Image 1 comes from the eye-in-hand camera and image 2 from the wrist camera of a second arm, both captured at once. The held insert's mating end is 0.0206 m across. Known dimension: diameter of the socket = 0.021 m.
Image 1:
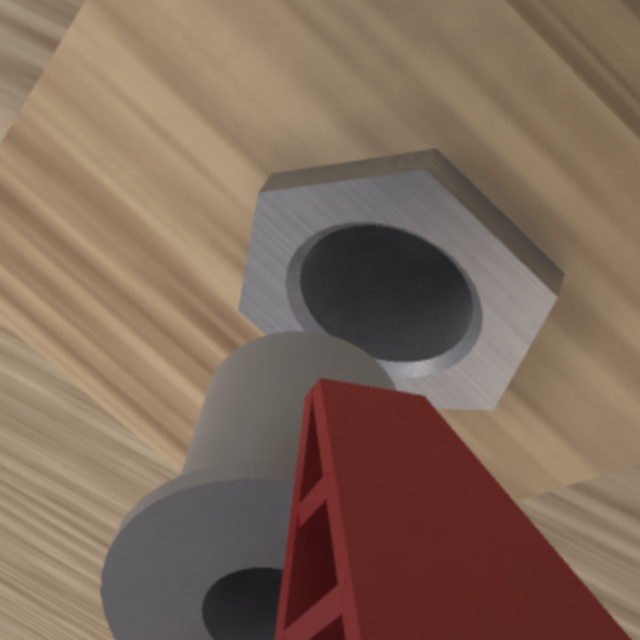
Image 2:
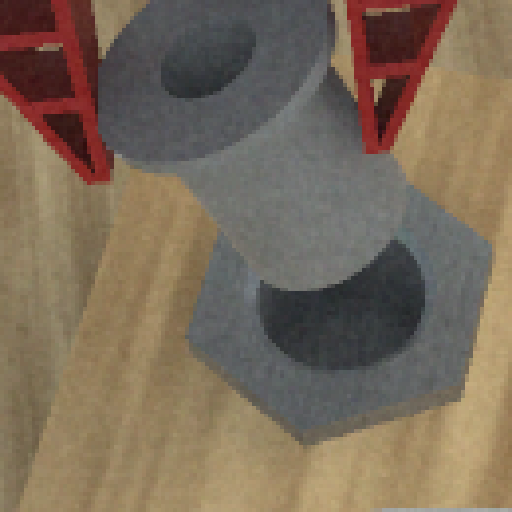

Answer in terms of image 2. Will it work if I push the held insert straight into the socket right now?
No. Swing the held insert's tail end 19° right and 10° towards the camera, pivoting on its leading end. Move the held insert 2.3 mm away from the camera. Then push it straight in.
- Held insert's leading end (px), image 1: (301, 416)
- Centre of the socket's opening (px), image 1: (379, 304)
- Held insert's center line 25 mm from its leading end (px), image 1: (277, 590)
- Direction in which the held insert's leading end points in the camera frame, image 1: [0.22, -0.50, 0.84]
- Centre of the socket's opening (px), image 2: (340, 290)
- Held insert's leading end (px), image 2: (325, 216)
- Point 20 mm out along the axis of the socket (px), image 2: (324, 202)
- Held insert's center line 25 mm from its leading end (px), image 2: (222, 77)
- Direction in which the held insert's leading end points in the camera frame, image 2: [0.40, 0.53, 0.75]
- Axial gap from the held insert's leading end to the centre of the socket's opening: 20.6 mm
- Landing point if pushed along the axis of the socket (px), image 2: (341, 306)
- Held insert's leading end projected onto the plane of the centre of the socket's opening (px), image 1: (362, 295)
